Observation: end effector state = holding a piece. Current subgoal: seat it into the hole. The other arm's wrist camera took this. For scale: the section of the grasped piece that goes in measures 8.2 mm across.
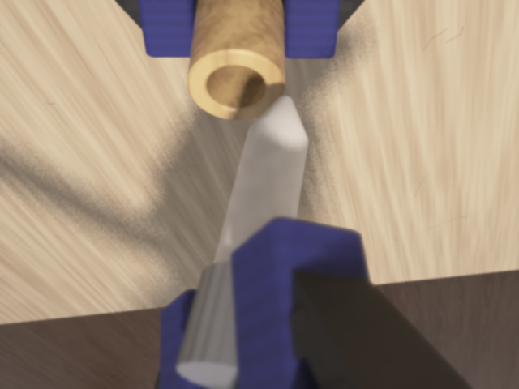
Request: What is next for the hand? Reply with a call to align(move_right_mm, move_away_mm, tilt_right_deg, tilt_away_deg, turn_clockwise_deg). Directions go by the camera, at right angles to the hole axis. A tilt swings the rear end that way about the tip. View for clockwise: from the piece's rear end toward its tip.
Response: align(-7.5, 4.6, 9, 3, 0)
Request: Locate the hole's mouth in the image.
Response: (236, 89)
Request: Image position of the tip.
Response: (285, 101)
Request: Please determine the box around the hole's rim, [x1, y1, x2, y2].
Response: [205, 67, 265, 109]
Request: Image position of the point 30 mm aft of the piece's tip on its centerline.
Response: (245, 294)
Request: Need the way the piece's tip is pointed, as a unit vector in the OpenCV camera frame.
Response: [0.18, -0.80, 0.57]
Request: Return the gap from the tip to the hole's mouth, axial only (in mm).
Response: 7 mm
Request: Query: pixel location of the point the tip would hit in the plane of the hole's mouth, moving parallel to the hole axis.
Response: (285, 68)
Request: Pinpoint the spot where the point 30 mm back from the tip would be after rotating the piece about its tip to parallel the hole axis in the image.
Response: (289, 303)
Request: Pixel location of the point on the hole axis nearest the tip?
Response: (234, 121)
